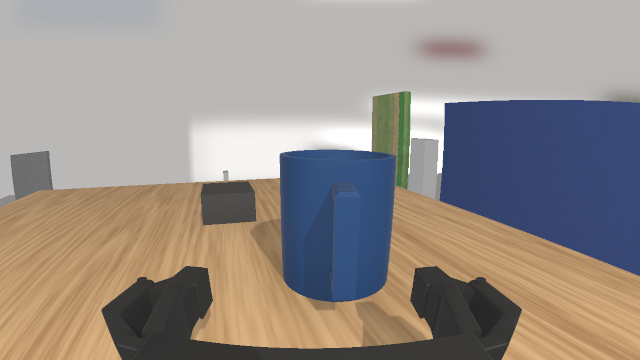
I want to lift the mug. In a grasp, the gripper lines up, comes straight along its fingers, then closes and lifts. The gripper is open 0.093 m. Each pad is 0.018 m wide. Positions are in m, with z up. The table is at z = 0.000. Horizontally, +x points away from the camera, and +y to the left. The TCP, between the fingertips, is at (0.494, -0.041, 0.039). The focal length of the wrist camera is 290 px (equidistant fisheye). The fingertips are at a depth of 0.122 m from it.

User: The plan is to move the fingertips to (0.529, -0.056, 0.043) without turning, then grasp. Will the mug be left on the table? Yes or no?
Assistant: No

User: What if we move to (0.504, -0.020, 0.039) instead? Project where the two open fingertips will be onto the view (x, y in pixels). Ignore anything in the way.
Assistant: (180, 270) and (365, 276)

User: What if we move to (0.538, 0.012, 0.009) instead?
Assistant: (167, 282) and (303, 291)

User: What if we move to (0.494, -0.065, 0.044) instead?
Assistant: (261, 277) and (461, 270)

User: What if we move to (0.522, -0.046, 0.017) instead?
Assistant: (240, 294) and (402, 292)
